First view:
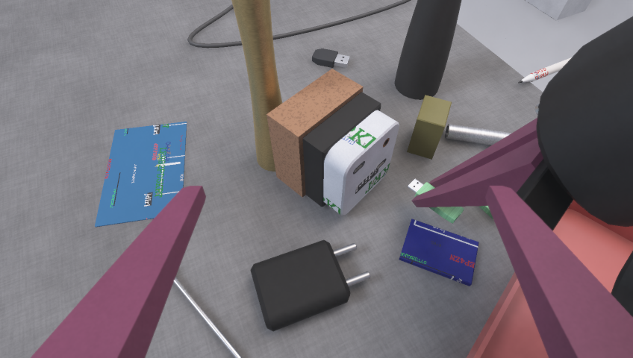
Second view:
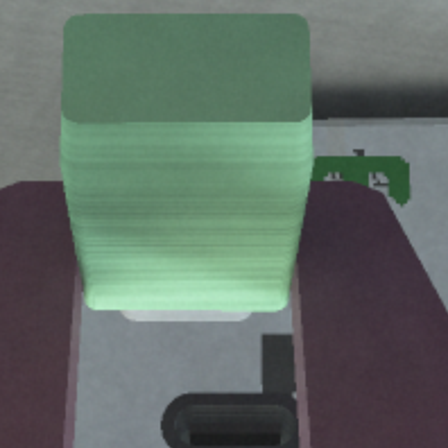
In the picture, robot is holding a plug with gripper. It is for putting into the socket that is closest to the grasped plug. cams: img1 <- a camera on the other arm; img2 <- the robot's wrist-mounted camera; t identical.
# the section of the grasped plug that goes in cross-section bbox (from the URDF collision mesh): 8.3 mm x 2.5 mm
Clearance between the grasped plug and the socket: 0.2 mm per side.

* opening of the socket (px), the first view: [381, 164]
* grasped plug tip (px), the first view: [411, 182]
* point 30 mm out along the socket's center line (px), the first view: [420, 190]
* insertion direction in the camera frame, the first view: [-0.74, -0.55, 0.39]
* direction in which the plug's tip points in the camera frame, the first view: [-0.72, -0.57, 0.40]
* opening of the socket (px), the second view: [234, 425]
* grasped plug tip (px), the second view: [186, 302]
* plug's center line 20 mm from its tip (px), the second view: [186, 185]
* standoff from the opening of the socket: 22 mm
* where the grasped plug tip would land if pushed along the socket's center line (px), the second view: [196, 390]
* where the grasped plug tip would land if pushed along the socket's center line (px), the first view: [383, 164]

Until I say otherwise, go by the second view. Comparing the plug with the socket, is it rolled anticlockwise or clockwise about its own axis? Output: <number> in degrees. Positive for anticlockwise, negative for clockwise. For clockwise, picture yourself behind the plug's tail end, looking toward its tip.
0

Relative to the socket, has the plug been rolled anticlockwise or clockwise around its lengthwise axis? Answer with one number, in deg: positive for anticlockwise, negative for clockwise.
0

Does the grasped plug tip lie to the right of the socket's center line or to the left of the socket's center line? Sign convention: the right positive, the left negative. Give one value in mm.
-3

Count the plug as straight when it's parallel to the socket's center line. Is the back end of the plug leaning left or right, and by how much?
Right, 2°

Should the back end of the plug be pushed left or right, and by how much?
Left, 2°

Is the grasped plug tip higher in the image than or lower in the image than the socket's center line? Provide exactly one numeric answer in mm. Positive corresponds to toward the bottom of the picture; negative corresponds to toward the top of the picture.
-3

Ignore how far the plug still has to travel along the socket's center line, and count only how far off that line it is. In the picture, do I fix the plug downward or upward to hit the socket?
Fix it downward in the picture.
